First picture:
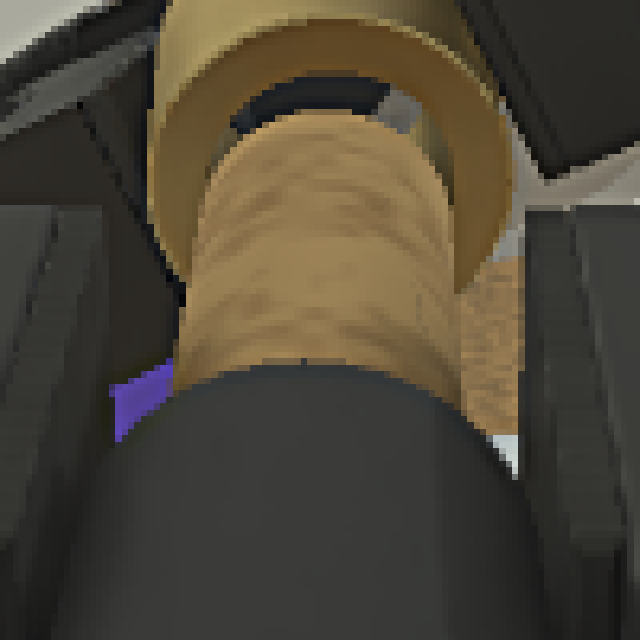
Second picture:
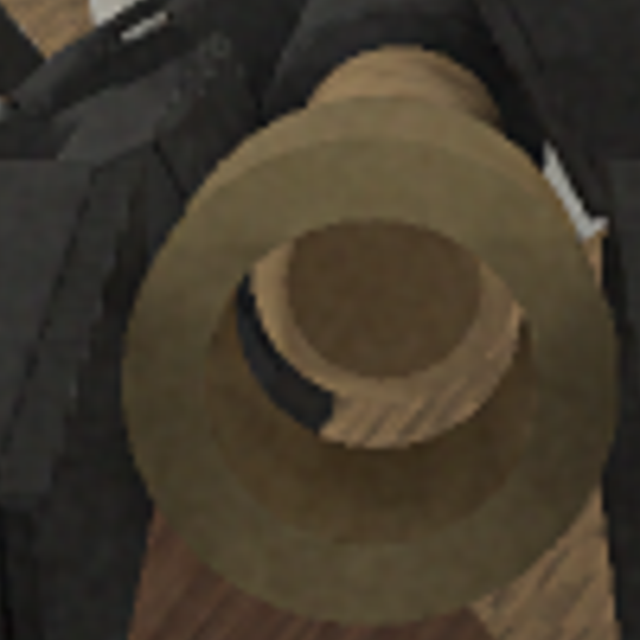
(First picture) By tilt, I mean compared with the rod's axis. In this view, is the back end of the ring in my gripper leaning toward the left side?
Yes
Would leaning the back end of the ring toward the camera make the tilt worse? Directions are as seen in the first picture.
Yes
